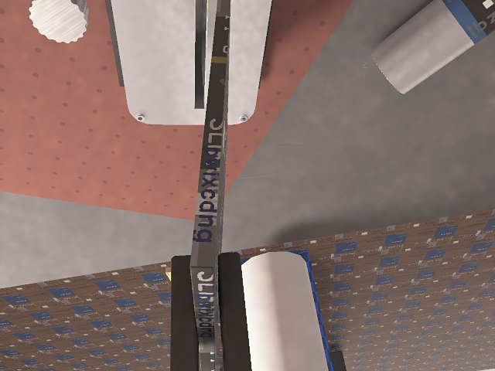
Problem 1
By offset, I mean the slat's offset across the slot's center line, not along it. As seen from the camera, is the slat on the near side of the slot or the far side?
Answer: near

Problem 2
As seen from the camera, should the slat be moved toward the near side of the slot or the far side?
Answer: far

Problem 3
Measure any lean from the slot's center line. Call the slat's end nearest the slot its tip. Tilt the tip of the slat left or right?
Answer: Left

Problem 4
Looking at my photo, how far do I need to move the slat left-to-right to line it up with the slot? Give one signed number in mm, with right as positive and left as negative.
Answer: -9 mm

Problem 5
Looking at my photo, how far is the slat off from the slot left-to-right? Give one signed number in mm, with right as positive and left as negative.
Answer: +9 mm

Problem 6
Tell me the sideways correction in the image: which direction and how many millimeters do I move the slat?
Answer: Left, 9 mm

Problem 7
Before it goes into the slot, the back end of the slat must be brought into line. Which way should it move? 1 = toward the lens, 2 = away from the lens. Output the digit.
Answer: 2

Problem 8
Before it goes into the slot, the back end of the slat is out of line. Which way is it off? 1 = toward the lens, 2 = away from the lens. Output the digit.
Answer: 1

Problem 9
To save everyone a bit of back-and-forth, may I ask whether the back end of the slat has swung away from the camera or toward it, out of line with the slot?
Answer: Toward

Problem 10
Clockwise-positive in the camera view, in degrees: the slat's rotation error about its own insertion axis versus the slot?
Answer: -3°

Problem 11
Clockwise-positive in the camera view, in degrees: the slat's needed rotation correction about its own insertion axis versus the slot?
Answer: 3°

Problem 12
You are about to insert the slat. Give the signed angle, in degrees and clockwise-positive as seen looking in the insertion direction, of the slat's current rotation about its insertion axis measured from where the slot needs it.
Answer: -3°
